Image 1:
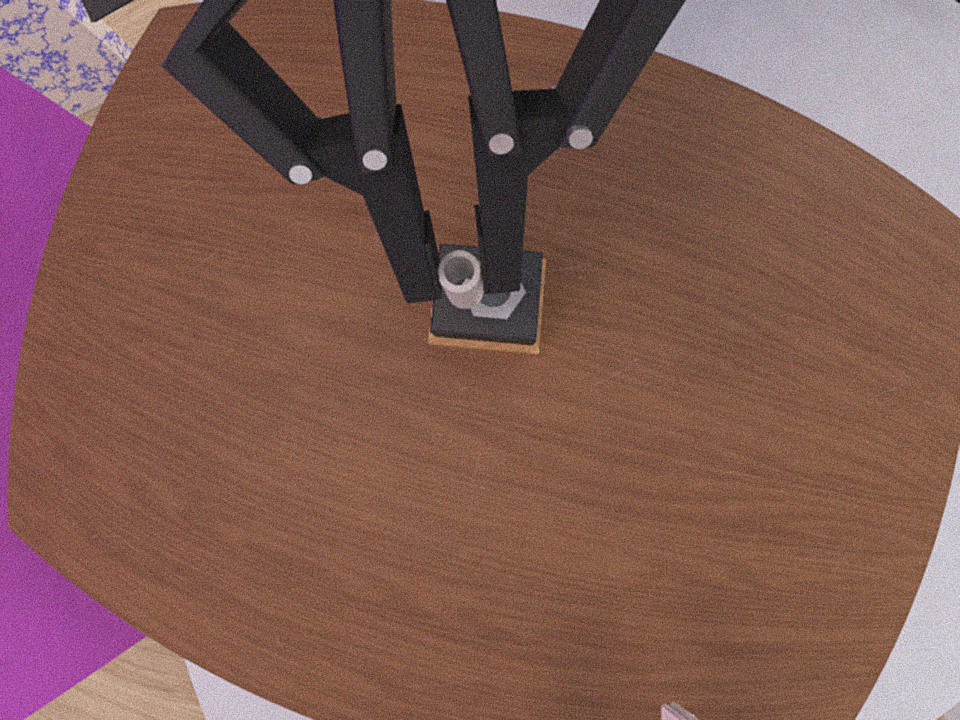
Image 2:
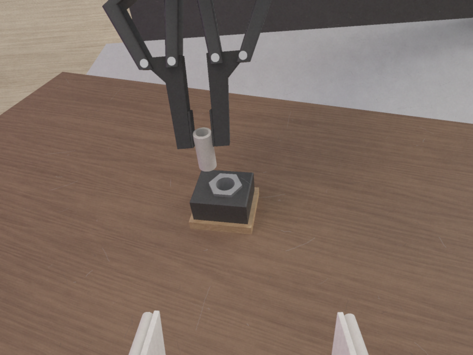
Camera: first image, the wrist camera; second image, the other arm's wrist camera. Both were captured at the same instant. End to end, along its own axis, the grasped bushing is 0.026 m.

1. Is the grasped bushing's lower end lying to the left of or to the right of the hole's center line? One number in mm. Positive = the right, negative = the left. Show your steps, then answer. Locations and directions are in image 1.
Bottom at (465, 290), hole at (493, 289)
Gap along the axis ≈ 20.8 mm
Pushed straight in, it lands at (468, 302)
Its miss has a component of 24.4 px to the left
Scale that way ≈ 2.83 px/mm
Offset = 24.4 / 2.83 = 8.6 mm
=> -8.6
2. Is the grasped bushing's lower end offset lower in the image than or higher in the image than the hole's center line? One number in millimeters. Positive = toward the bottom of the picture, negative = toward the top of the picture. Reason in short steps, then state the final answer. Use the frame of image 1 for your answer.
Bottom at (465, 290), hole at (493, 289)
Gap along the axis ≈ 20.8 mm
Pushed straight in, it lands at (468, 302)
Its miss has a component of 13.2 px toward the bottom of the picture
Scale that way ≈ 2.77 px/mm
Offset = 13.2 / 2.77 = 4.8 mm
=> +4.8
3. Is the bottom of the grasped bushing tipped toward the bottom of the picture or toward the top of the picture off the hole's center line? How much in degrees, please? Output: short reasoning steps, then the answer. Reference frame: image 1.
Bottom at (465, 290)
20 mm back along its center line: (460, 275)
If it were straight, that would be at (460, 275)
The difference has a component of 0.0 px toward the bottom of the picture
At about 3.63 px/mm, that's 0.0 / 3.63 = 0.0 mm
Its rear end leans asin(0.0 / 20) = 0° that way
=> 0°
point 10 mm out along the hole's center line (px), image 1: (493, 283)
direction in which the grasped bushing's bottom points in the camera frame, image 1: [0.03, 0.05, 1.00]
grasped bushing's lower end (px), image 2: (207, 165)
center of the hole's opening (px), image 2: (225, 183)
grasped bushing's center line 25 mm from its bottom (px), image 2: (202, 133)
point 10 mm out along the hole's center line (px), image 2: (223, 173)
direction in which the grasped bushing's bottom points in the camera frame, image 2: [0.07, 0.72, 0.69]
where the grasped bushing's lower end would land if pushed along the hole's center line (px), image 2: (211, 188)
